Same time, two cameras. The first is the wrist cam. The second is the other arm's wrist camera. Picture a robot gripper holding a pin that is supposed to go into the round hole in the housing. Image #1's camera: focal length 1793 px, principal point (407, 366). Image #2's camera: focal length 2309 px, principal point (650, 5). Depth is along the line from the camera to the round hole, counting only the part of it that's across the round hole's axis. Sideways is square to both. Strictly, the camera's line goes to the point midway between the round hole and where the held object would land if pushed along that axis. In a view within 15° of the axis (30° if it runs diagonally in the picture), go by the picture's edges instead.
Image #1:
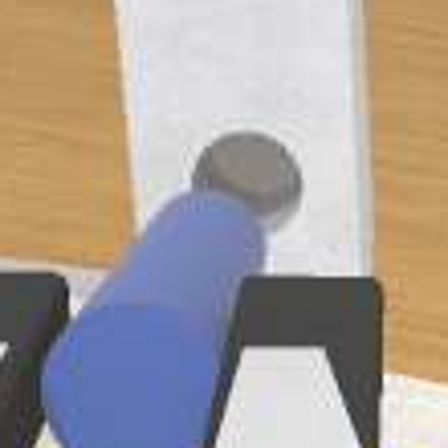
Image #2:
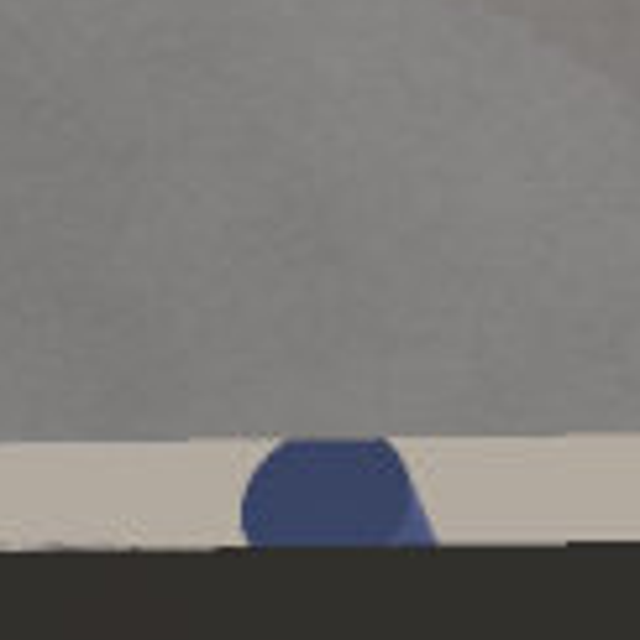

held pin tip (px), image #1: (206, 249)
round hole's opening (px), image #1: (247, 186)
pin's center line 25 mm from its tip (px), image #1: (183, 293)
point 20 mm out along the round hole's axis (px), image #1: (230, 235)
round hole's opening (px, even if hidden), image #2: (284, 261)
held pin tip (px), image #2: (325, 500)
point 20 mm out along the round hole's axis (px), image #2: (316, 435)
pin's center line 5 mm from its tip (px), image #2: (341, 534)
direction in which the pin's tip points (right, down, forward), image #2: [-0.12, -0.64, -0.76]
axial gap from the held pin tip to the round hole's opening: 25.3 mm
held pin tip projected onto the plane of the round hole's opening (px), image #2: (285, 287)
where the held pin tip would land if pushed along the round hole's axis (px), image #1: (229, 184)
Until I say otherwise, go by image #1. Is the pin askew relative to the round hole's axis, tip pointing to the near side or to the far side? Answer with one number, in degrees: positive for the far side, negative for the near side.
+8
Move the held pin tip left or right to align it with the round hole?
right
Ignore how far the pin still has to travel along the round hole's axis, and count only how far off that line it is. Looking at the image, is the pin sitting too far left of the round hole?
Yes
